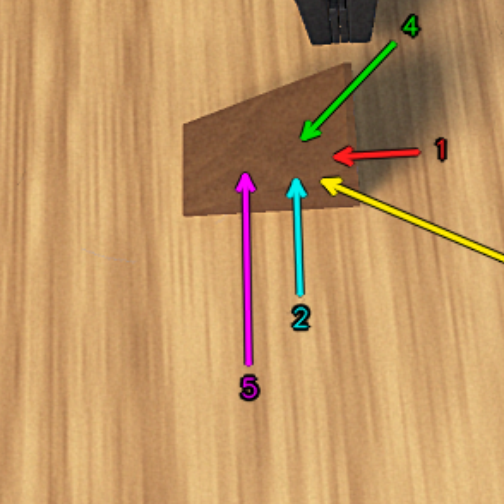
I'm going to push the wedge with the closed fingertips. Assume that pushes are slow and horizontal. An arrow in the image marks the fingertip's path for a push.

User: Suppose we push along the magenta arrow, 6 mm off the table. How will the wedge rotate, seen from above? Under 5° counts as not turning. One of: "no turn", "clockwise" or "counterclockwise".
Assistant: clockwise
